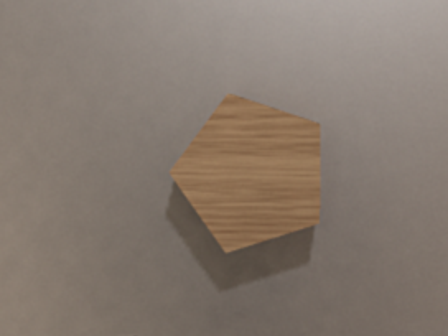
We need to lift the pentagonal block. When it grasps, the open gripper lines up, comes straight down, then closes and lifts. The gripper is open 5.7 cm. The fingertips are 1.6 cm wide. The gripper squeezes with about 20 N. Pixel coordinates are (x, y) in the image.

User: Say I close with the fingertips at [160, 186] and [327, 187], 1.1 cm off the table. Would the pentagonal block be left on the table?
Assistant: No
